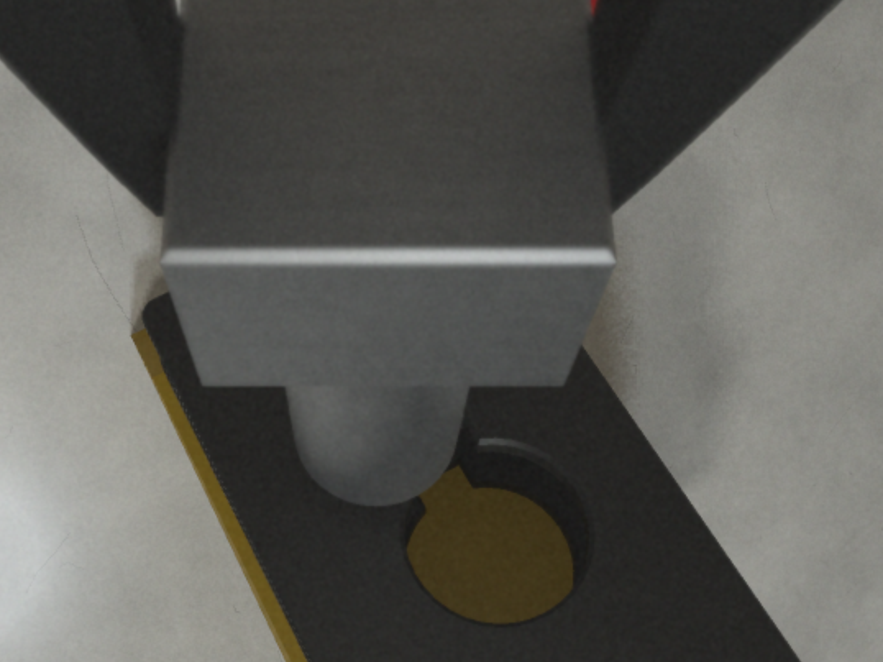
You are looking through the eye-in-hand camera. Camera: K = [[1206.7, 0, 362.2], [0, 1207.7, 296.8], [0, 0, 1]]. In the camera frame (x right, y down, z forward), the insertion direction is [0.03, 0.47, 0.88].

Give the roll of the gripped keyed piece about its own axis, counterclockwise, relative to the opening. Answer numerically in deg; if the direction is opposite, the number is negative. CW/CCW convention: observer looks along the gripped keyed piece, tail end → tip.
-28
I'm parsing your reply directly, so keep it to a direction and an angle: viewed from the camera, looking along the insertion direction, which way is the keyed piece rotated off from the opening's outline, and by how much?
clockwise 28°
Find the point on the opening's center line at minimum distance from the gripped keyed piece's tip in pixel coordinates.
(499, 517)
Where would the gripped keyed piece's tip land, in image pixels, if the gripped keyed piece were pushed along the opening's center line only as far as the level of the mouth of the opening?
(376, 440)
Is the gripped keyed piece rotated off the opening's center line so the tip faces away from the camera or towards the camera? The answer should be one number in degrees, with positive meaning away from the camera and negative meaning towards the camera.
4
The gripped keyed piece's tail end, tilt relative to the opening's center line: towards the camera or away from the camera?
towards
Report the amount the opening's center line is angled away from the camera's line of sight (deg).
18
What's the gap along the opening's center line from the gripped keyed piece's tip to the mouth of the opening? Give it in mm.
7.5 mm
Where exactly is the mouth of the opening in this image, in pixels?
(496, 529)
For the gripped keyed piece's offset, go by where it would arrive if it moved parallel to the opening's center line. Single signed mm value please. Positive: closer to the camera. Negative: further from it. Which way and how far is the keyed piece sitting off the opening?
-17.5
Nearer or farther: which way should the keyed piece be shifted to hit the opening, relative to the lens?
Nearer
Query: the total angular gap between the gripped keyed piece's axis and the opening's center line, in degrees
4
